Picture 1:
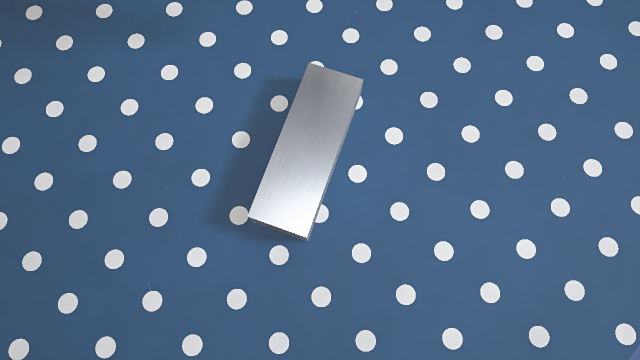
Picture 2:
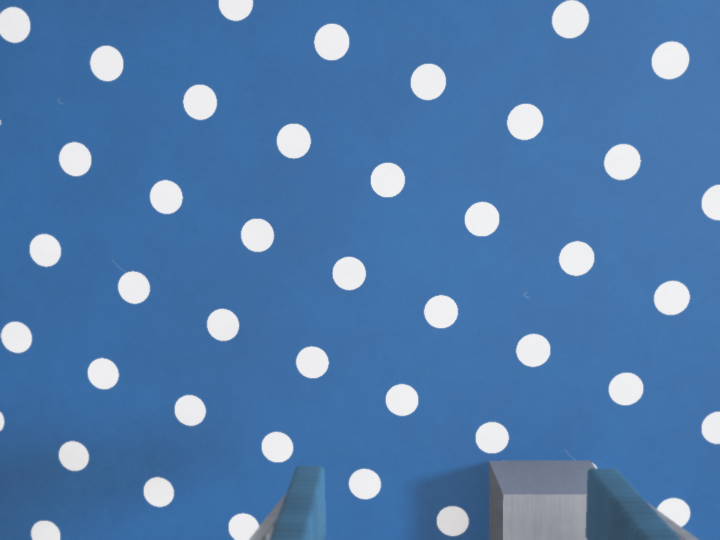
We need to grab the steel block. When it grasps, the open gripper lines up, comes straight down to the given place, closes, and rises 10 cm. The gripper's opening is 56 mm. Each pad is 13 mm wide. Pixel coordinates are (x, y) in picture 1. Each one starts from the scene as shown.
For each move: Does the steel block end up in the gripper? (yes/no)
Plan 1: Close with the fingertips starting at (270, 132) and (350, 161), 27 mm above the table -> no
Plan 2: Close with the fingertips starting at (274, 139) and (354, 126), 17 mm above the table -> no
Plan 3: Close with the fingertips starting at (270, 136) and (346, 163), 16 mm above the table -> yes
